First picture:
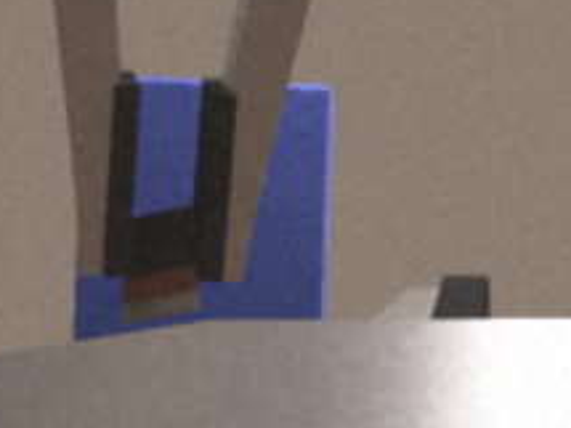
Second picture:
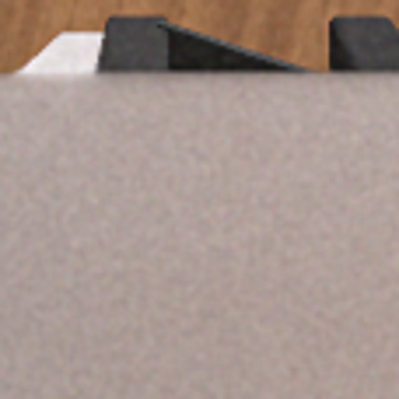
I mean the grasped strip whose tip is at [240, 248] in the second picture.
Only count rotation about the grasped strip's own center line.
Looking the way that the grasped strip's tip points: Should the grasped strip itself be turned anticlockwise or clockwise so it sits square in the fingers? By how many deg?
Anticlockwise, 24 deg

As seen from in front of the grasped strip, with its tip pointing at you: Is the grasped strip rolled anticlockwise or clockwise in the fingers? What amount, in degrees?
Anticlockwise, 24 deg

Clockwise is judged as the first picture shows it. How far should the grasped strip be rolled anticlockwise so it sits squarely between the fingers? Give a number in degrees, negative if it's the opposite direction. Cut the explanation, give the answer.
-24

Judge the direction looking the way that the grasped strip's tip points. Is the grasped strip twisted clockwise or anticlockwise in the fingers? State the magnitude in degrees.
Clockwise, 24 deg
